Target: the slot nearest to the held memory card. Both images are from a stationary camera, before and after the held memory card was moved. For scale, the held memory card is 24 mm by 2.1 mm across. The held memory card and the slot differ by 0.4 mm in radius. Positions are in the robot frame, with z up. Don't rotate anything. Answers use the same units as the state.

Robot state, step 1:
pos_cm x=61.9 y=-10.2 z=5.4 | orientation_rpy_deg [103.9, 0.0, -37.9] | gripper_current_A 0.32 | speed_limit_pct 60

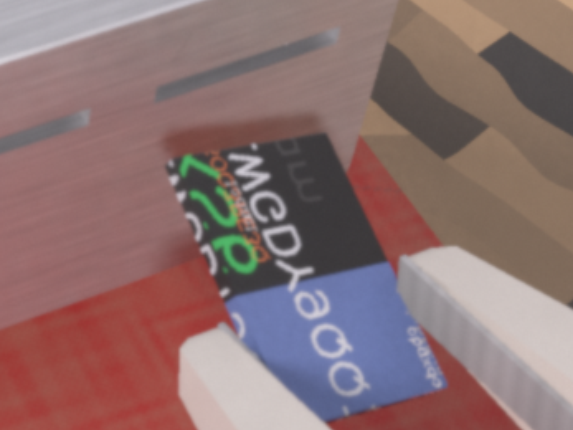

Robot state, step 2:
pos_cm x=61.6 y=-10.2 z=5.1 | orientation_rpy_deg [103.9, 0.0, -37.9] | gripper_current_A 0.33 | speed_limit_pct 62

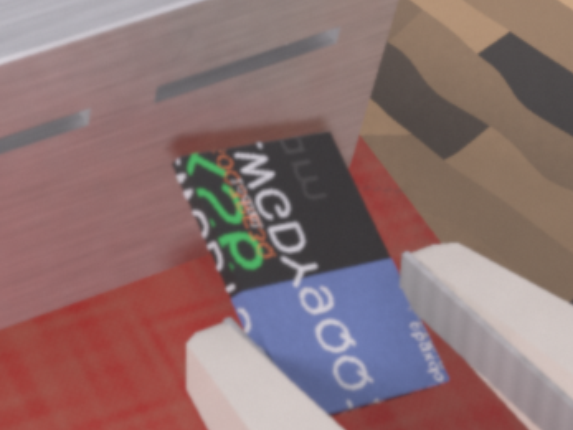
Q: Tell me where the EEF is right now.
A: x=61.6 y=-10.2 z=5.1

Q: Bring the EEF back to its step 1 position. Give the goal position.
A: x=61.9 y=-10.2 z=5.4
